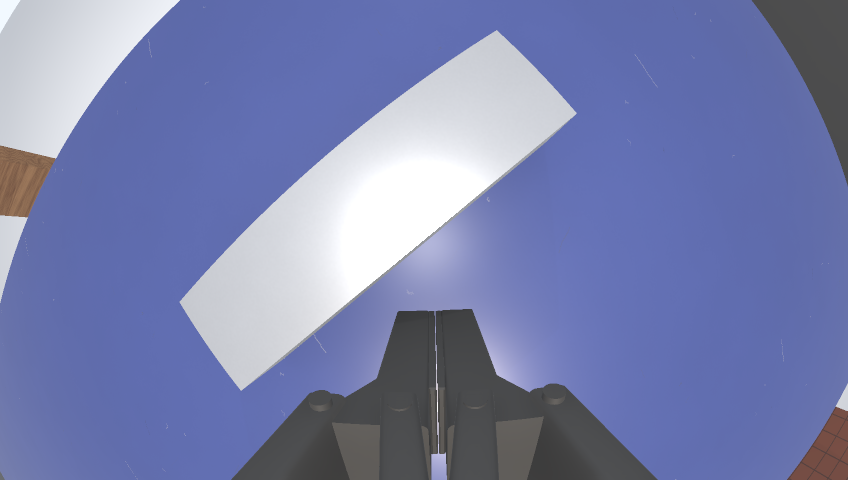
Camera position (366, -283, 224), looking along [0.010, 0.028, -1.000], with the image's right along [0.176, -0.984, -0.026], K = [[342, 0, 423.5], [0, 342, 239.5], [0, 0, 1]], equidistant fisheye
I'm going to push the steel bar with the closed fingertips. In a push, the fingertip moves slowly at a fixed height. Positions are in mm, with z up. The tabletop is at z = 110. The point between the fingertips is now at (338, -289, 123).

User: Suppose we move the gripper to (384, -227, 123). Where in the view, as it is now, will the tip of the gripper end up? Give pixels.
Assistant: (274, 160)

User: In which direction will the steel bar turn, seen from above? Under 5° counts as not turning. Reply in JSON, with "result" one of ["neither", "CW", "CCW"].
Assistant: {"result": "CW"}

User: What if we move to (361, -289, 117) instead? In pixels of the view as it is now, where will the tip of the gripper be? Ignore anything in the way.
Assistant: (449, 265)

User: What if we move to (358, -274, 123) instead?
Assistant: (398, 267)
